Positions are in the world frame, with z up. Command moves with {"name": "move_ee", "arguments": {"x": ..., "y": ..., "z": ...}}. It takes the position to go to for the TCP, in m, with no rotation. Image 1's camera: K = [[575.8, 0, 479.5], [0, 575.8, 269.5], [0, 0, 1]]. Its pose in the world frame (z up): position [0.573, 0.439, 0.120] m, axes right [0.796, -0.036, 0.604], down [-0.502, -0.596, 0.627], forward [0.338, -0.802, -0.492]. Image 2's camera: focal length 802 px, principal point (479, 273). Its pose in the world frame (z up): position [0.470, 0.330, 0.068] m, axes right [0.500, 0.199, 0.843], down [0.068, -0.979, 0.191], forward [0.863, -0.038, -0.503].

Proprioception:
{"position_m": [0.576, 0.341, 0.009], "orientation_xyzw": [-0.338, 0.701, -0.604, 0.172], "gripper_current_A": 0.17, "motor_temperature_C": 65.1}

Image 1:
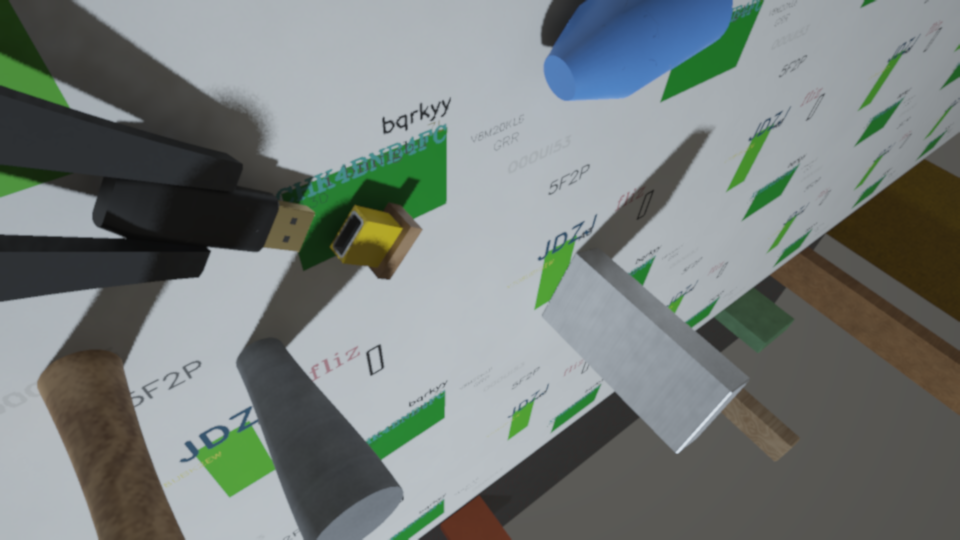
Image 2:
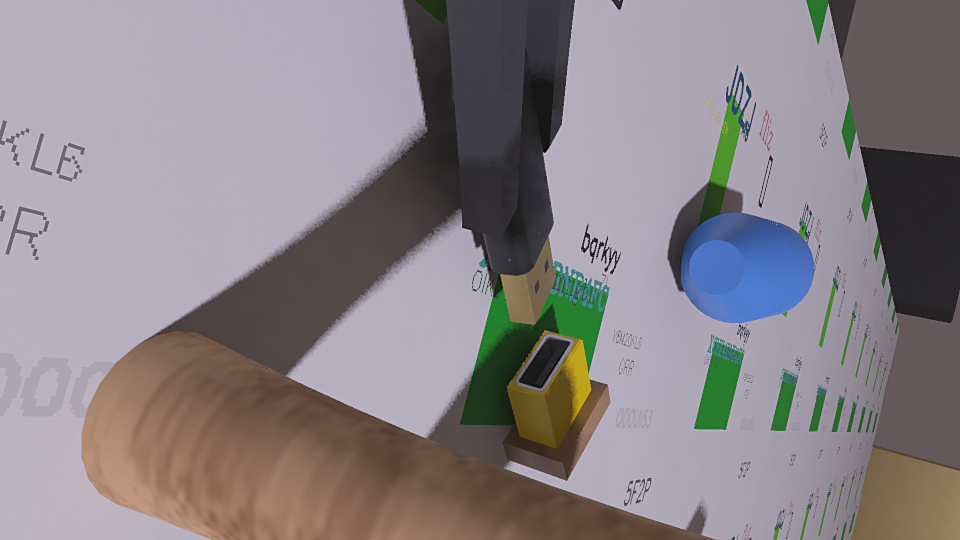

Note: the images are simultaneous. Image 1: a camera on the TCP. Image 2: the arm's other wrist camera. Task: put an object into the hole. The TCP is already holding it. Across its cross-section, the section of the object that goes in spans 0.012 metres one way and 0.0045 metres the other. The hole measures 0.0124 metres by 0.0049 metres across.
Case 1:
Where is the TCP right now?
[0.576, 0.341, 0.009]

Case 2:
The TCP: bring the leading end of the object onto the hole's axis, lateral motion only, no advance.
{"name": "move_ee", "arguments": {"x": 0.576, "y": 0.341, "z": 0.008}}

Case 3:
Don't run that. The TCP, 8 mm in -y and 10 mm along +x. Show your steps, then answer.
Now at [0.576, 0.341, 0.009]
Move by [0.010, -0.008, 0.000]
x: 0.576 + 0.010 = 0.586
y: 0.341 - 0.008 = 0.333
z: 0.009 + 0.000 = 0.009
Answer: {"name": "move_ee", "arguments": {"x": 0.586, "y": 0.333, "z": 0.009}}
